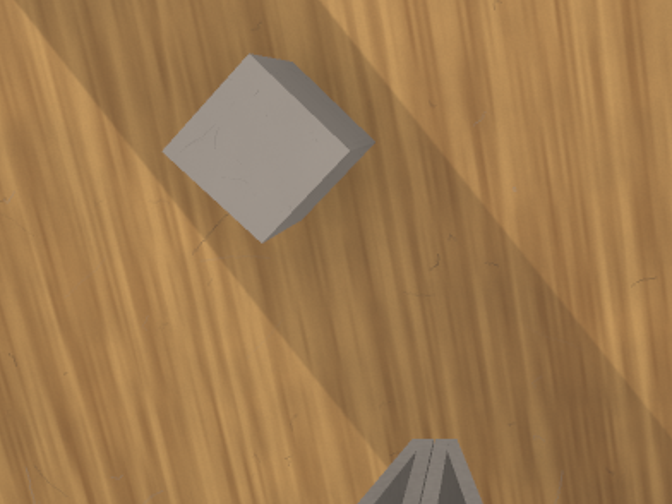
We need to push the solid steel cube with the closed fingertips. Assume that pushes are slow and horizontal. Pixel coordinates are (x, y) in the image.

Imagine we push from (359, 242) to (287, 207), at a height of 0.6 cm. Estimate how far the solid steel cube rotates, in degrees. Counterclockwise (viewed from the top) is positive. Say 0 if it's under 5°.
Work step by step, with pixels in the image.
In the image, it goes mostly left.
The center of mass is at (278, 146). Projected to the push's height, it's at (292, 143).
The push's line passes below the center of mass.
Pushing left, below the center of mass, turns it clockwise.
Answer: -32
